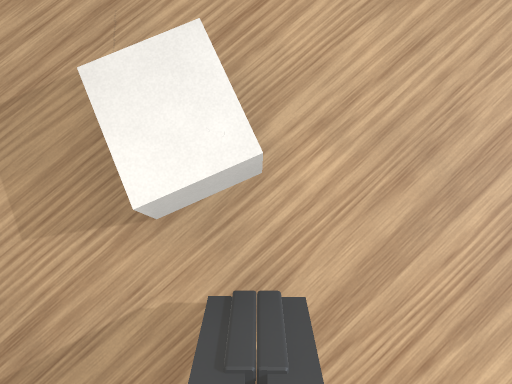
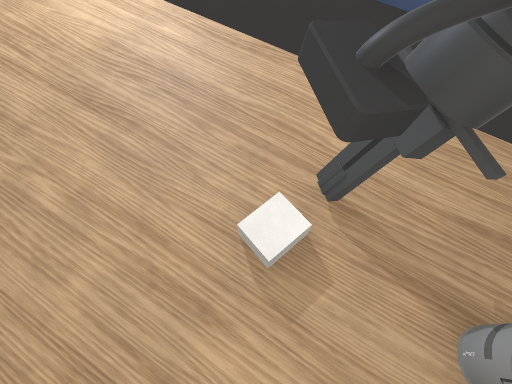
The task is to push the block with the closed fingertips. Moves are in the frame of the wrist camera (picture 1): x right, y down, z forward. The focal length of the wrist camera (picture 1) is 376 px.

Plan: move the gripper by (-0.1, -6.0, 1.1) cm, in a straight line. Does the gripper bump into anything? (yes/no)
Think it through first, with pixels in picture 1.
Path of the gripper's tip: (256, 312) to (254, 124)
Height above the table: 1.0 cm to 1.0 cm
After 3.4 cm, a finger hits the block at (209, 184).
Answer: yes

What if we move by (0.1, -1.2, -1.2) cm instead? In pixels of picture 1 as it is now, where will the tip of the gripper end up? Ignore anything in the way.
(260, 282)

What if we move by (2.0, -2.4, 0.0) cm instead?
(322, 235)

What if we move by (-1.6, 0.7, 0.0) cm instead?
(203, 334)

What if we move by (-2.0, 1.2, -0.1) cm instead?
(192, 351)

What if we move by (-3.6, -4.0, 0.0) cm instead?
(141, 185)
